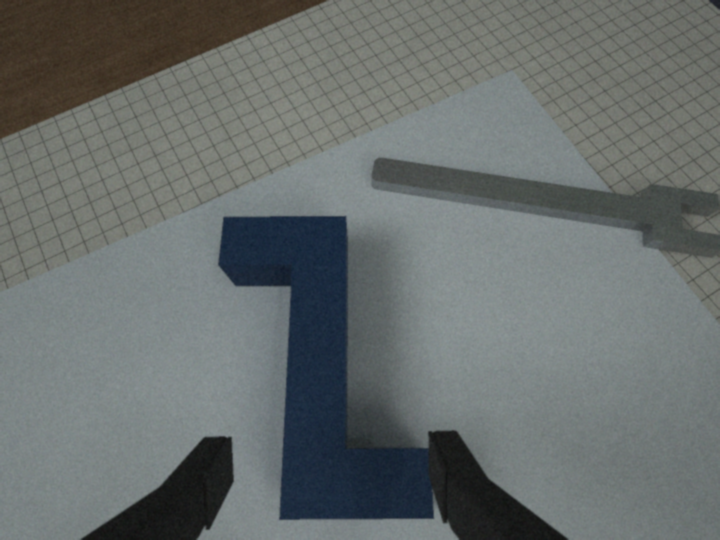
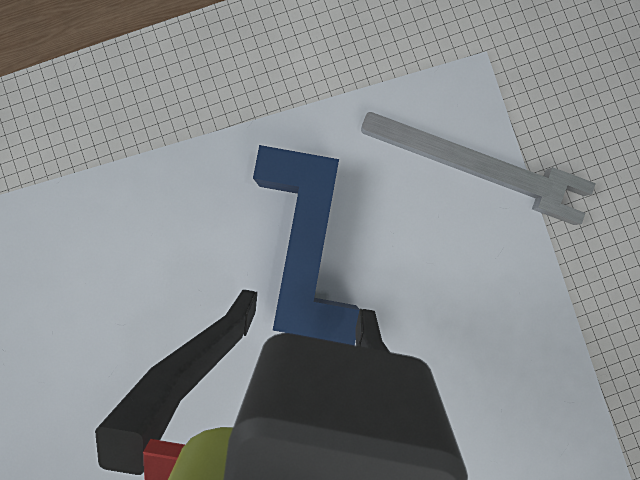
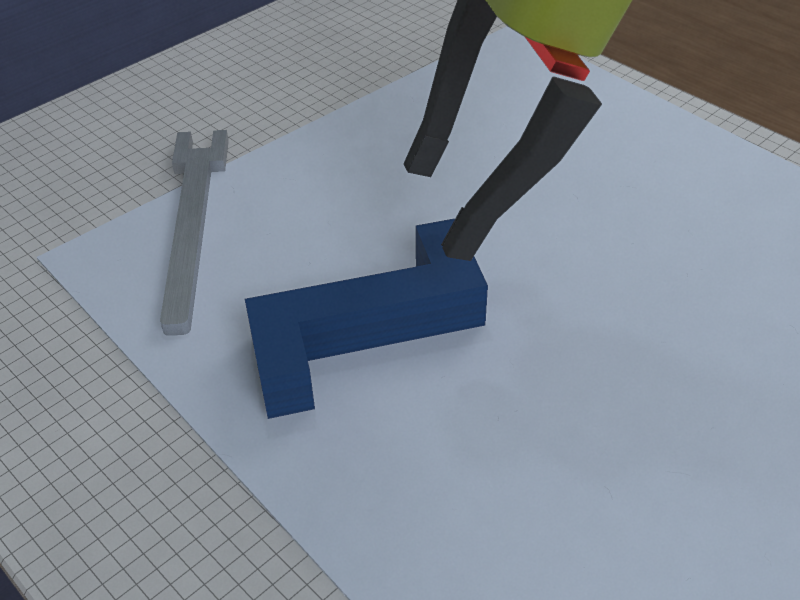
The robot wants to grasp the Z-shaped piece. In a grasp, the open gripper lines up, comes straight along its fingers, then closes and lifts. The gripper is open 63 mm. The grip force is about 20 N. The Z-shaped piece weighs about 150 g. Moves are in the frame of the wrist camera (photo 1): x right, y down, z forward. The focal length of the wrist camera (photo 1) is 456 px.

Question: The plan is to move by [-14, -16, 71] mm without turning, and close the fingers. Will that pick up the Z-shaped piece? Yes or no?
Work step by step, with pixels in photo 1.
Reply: Open fingertips: [245, 364] and [377, 360]
Their height above the table: 13 mm
Way in: clear.
The fingers overlap it by 24 mm from their tips.
Width at the pads: 25 mm
Once gripped, the pads press on it head-on.
Weight: about 150 g
Center of mass: [319, 356]
The pads can hold that.
Answer: Yes

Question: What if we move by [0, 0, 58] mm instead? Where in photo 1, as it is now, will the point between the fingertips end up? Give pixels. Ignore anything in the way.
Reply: [339, 403]

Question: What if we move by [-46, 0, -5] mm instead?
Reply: [182, 462]

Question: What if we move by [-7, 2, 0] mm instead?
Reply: [308, 461]

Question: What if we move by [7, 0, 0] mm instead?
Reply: [351, 456]

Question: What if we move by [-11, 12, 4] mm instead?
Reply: [298, 486]

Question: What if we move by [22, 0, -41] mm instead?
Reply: [414, 528]

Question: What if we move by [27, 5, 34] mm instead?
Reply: [403, 432]

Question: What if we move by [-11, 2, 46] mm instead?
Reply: [311, 415]
